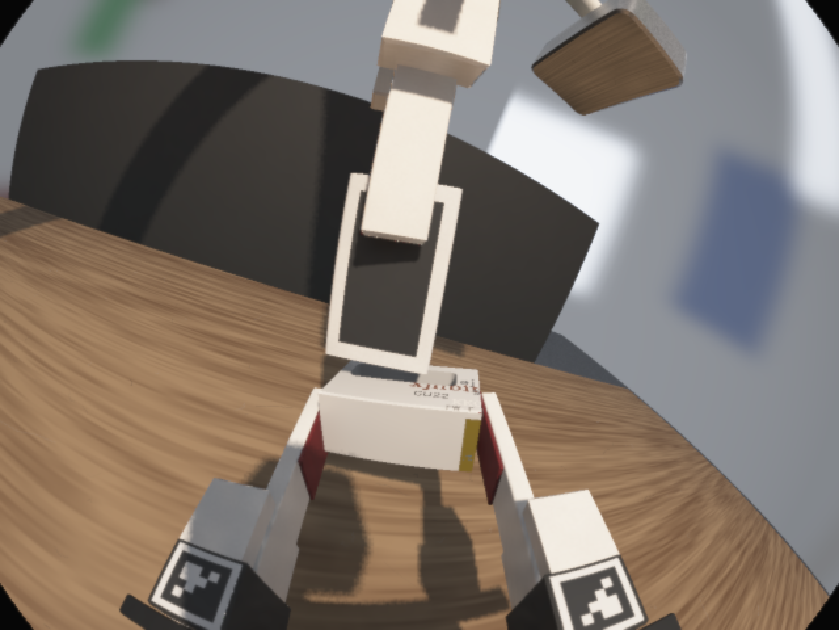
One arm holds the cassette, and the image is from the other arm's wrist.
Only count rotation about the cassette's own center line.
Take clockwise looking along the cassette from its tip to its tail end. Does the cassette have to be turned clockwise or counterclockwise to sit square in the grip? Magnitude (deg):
Clockwise, 16°
